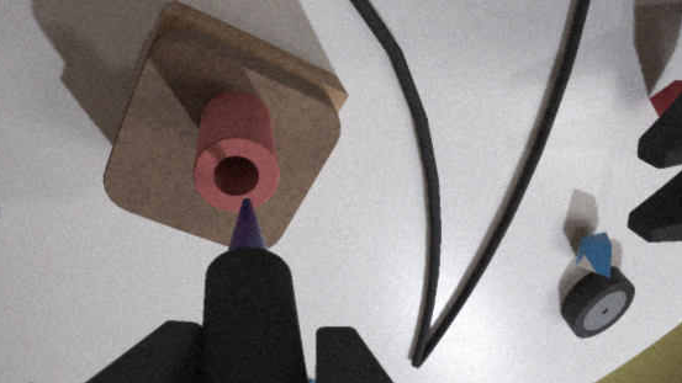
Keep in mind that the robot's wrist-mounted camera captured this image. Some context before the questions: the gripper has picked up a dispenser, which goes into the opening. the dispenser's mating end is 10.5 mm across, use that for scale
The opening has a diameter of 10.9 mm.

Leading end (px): (246, 201)
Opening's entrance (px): (236, 176)
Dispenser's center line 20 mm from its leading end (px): (247, 257)
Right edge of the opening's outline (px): (259, 175)
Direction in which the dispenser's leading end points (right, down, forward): [-0.20, -0.47, 0.86]
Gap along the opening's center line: 4.4 mm
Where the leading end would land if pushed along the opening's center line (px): (246, 191)
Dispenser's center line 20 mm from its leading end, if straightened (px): (250, 257)

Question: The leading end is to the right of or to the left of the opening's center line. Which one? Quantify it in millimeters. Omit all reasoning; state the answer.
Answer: 2.3 mm right

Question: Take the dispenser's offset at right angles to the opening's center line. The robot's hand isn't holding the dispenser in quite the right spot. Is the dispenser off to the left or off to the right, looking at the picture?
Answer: It's off to the right.

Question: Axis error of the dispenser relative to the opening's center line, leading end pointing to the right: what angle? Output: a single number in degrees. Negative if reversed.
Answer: 1

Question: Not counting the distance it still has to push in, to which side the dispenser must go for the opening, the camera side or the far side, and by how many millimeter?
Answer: To the camera side, 4.3 mm.
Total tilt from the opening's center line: 1°
